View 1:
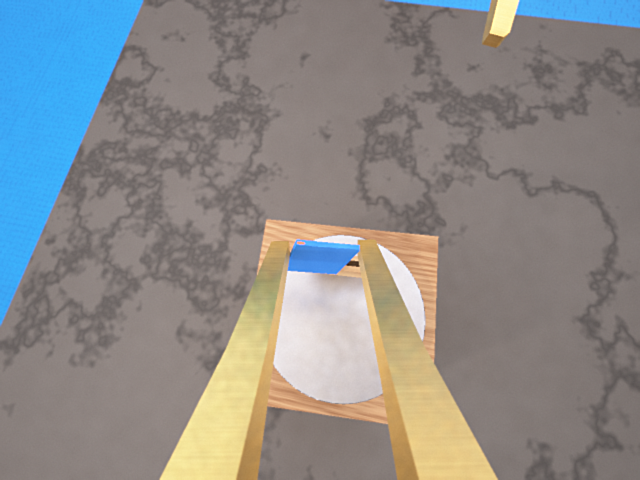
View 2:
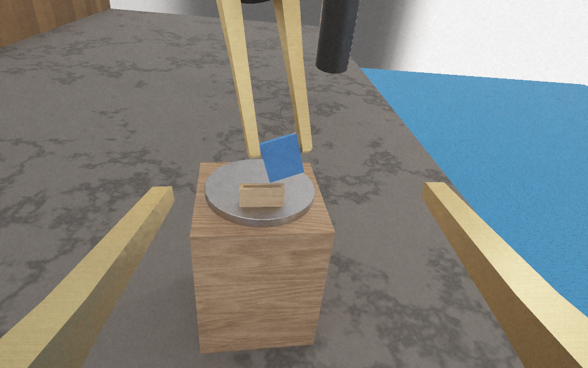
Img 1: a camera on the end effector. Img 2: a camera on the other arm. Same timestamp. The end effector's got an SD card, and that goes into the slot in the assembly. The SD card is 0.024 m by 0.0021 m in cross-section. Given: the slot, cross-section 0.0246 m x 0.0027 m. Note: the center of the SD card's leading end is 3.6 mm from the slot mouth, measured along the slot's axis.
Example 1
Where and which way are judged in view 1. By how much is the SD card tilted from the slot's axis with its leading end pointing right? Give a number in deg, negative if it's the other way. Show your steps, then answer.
Leading end at (310, 270)
30 mm back along its center line: (327, 246)
If it were straight, that would be at (303, 255)
The difference has a component of 23.8 px right
At about 2.73 px/mm, that's 23.8 / 2.73 = 8.7 mm
Its upper end leans asin(8.7 / 30) = 17° that way, so its leading end points left
=> -17
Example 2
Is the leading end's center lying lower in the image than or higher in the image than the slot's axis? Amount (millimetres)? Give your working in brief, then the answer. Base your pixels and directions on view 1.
Leading end at (310, 270), slot at (348, 263)
Gap along the axis ≈ 3.6 mm
Pushed straight in, it lands at (310, 271)
Its miss has a component of 8.5 px down in the image
Scale that way ≈ 2.15 px/mm
Offset = 8.5 / 2.15 = 4.0 mm
=> Lower, 4.0 mm
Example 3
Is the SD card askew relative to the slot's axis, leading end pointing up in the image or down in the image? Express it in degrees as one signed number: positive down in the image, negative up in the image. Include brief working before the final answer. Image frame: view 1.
Leading end at (310, 270)
30 mm back along its center line: (327, 246)
If it were straight, that would be at (303, 255)
The difference has a component of 9.0 px up in the image
At about 2.66 px/mm, that's 9.0 / 2.66 = 3.4 mm
Its upper end leans asin(3.4 / 30) = 7° that way, so its leading end points down in the image
=> 7
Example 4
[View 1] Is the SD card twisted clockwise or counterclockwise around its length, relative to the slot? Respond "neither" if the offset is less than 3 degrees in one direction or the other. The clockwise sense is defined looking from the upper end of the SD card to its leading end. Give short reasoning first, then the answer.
Across its leading end, its midline runs from (283, 268) to (336, 272)
Matched to the slot, that would run from (283, 265) to (335, 275)
So it's rolled about 7° counterclockwise
=> Counterclockwise
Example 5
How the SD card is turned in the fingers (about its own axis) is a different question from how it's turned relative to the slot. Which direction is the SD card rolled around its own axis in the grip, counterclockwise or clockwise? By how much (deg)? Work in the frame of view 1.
0 degrees
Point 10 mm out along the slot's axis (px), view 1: (349, 258)
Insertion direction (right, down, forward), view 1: [0.05, 0.27, 0.96]
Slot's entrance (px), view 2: (262, 186)
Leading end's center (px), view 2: (286, 176)
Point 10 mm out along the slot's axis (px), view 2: (262, 173)
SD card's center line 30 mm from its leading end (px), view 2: (278, 141)
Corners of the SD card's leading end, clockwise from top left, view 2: (269, 181), (303, 170), (304, 172), (270, 183)
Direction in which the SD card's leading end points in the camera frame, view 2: [0.16, 0.71, 0.68]
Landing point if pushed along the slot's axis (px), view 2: (286, 181)
